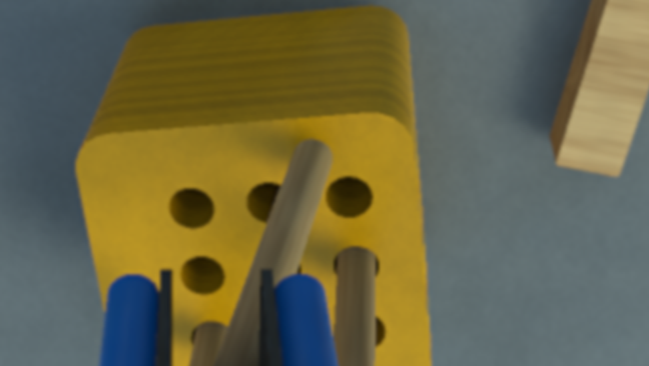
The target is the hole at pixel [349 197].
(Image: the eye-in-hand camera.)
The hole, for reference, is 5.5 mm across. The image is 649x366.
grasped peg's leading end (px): (313, 156)
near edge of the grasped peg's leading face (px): (314, 139)
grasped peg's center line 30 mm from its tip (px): (260, 307)
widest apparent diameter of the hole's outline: 48 px
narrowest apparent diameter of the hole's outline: 42 px
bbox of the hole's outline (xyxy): [325, 176, 372, 218]
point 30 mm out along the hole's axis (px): (342, 342)
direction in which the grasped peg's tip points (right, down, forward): [0.24, -0.50, 0.83]
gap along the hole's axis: 0.5 mm
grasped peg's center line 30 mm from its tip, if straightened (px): (299, 296)

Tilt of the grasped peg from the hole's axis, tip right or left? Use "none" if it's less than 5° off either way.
right

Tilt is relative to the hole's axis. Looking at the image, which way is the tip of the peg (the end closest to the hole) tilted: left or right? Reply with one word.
right

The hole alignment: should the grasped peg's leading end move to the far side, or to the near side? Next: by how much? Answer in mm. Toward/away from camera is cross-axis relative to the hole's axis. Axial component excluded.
far side, 5.2 mm

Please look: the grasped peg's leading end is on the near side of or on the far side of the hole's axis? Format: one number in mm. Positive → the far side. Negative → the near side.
-5.2

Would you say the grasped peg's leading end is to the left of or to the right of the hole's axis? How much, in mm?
left, 4.4 mm

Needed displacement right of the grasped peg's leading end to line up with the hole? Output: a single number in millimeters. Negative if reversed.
4.4

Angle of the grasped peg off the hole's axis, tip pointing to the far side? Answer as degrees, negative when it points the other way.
-3

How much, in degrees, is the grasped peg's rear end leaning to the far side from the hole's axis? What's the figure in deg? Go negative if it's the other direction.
3
